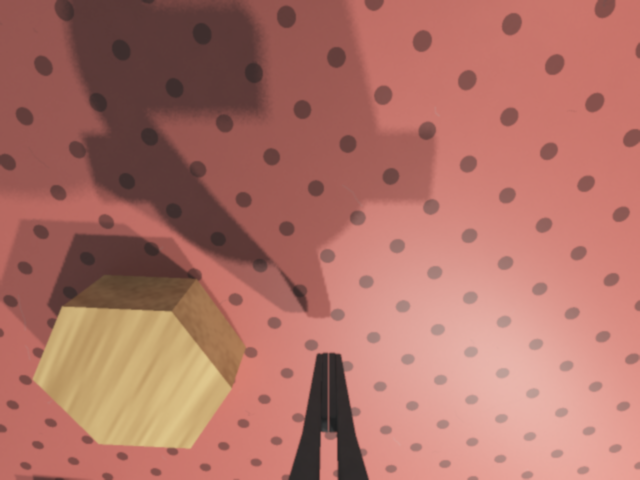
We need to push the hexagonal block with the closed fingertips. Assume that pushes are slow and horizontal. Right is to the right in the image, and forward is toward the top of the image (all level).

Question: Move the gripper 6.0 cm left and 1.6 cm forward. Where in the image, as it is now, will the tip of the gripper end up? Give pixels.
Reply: (167, 322)

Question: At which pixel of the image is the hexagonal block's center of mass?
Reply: (147, 361)

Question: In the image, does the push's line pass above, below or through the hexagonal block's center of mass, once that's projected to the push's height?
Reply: Above it

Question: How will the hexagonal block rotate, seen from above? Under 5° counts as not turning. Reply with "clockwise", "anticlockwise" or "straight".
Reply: anticlockwise
